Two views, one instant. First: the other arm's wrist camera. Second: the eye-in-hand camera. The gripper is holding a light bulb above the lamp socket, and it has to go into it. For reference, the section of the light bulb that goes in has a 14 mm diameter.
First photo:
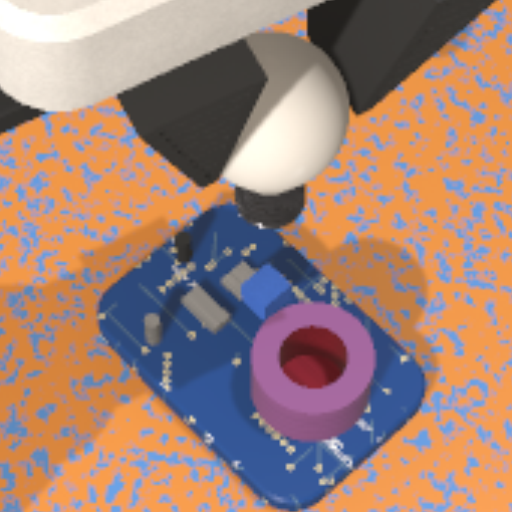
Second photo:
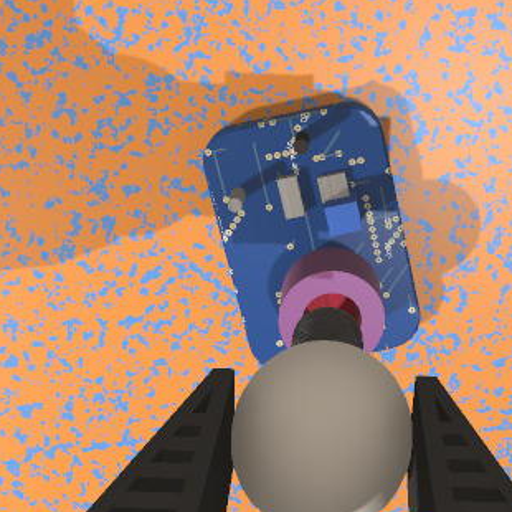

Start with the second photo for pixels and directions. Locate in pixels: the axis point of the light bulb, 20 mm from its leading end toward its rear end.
(324, 395)

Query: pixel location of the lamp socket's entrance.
(331, 320)

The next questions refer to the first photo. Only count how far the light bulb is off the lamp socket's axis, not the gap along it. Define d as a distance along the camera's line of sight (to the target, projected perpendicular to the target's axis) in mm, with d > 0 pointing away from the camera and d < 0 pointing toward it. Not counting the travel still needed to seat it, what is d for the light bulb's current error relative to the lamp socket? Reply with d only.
13.1

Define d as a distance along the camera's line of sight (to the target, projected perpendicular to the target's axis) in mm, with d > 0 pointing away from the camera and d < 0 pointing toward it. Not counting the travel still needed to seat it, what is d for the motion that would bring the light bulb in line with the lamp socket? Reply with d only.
-13.1

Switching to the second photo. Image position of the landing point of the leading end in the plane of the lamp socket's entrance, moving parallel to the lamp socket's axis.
(326, 256)

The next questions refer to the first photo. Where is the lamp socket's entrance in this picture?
(313, 356)

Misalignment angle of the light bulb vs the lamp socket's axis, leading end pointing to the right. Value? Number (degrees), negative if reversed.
+1

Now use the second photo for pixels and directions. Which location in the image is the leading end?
(327, 338)

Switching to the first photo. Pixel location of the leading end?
(270, 199)

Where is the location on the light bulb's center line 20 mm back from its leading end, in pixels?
(269, 144)

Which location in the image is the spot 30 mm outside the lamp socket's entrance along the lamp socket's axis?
(319, 289)

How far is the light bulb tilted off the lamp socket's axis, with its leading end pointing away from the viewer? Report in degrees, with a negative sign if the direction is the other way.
+1

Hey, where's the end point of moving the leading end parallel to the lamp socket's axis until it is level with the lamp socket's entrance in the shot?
(266, 298)

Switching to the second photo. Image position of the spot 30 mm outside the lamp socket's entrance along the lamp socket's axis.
(333, 386)

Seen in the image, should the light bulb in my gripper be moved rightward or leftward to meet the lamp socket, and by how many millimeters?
Rightward, 1.0 mm

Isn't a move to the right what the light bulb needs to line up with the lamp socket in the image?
Yes
